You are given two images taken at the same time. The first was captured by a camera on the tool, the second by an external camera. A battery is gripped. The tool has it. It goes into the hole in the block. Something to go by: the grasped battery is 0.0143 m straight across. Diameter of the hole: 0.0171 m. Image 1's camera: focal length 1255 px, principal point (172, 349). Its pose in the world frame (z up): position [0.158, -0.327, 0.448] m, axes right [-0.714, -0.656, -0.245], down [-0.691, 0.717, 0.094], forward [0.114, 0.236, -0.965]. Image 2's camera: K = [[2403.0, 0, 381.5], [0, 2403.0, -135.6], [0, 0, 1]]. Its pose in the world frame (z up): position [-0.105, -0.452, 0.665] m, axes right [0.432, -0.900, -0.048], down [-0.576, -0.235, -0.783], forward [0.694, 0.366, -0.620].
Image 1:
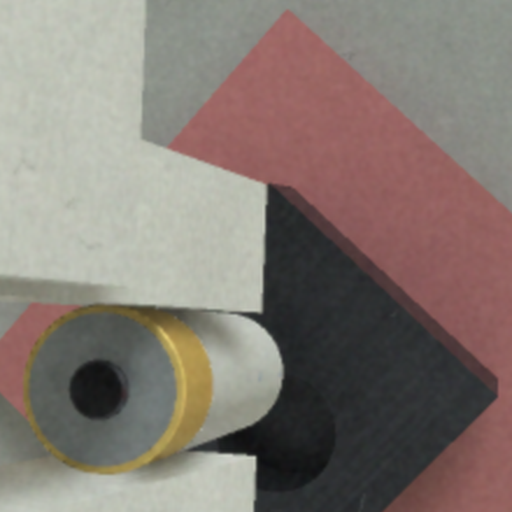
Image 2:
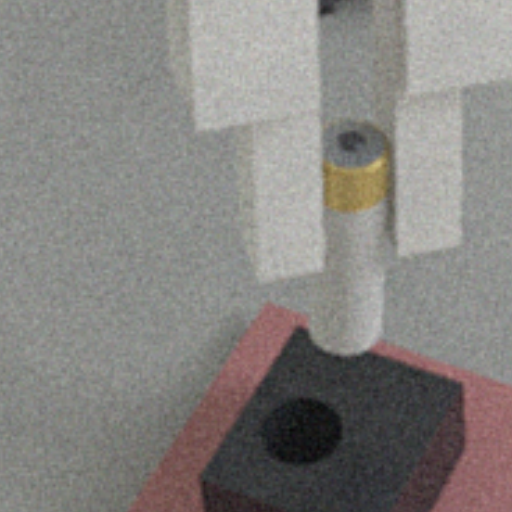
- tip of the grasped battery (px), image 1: (225, 372)
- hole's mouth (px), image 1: (275, 432)
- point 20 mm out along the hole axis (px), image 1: (249, 457)
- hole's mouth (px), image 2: (301, 431)
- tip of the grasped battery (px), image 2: (345, 328)
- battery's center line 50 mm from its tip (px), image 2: (350, 143)
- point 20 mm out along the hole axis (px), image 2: (294, 366)
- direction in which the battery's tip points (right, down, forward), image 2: [-0.03, 0.80, 0.60]
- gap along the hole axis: 24.8 mm
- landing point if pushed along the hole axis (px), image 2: (352, 408)
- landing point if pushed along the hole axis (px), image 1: (261, 352)
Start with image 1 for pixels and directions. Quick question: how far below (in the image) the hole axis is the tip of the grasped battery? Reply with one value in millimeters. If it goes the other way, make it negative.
-11.3
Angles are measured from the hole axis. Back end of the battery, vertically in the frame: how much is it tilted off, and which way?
5°, up
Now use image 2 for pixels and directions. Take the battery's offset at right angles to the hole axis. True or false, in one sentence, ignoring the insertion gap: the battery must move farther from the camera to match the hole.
False, it must not move farther from the camera.
